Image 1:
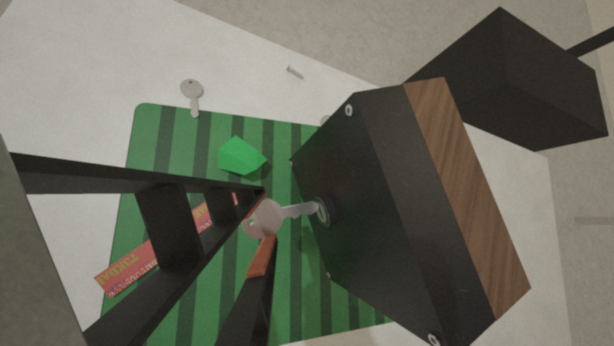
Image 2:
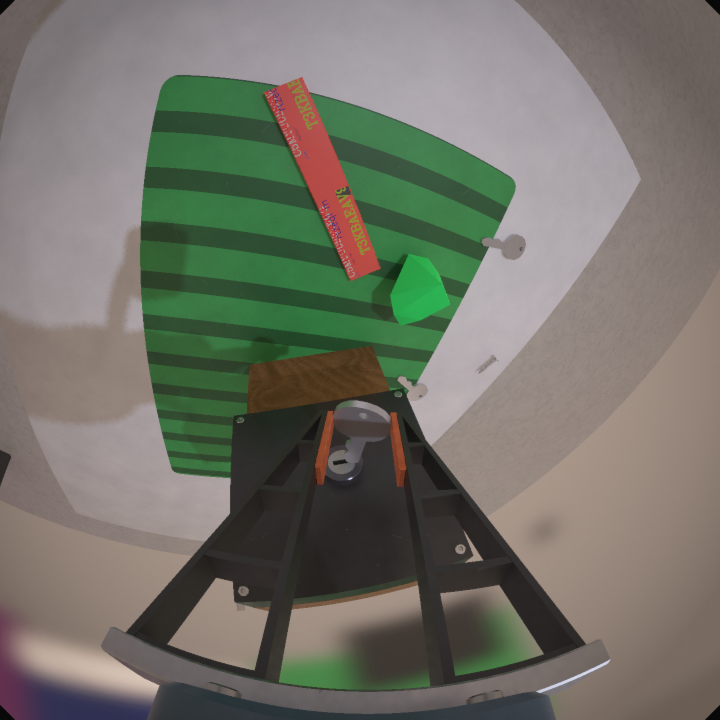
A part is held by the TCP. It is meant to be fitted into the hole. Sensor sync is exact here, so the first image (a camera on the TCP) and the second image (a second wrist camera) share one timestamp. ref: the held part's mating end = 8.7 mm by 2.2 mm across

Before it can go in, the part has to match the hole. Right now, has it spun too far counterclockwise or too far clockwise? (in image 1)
clockwise
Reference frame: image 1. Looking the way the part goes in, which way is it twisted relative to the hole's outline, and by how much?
Clockwise, 25°
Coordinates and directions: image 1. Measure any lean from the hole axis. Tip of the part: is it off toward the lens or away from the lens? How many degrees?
Away from the lens, 8°
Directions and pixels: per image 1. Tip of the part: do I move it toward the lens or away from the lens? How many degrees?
Toward the lens, 8°
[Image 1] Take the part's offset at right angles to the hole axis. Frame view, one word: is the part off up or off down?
up
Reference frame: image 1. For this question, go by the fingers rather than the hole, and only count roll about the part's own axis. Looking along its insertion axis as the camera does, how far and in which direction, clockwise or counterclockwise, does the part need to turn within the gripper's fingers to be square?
It needs to turn 11° counterclockwise in the fingers.
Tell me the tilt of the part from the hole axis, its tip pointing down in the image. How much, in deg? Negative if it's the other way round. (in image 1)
+8
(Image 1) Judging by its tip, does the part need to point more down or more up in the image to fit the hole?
up
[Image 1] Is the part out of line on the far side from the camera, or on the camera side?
On the camera side, 1 mm.
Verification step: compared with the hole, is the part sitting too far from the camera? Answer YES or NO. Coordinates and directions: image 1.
NO
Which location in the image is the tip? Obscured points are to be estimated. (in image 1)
(317, 206)
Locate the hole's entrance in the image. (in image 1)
(320, 212)
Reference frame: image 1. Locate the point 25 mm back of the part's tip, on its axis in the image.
(284, 213)
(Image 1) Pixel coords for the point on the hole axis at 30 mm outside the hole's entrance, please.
(279, 228)
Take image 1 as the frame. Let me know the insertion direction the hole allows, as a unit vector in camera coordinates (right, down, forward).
[0.89, -0.27, 0.37]
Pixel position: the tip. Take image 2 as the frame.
(350, 460)
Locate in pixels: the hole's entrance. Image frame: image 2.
(341, 461)
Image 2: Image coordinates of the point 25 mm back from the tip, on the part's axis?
(356, 438)
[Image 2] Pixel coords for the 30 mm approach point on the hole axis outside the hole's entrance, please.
(337, 428)
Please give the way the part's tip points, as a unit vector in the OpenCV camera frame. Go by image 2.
[-0.15, 0.68, 0.71]
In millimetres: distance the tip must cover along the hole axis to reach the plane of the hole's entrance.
1 mm
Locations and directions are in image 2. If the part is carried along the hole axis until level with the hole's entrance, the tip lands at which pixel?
(350, 461)
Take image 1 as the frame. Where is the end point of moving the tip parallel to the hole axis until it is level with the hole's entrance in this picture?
(319, 206)
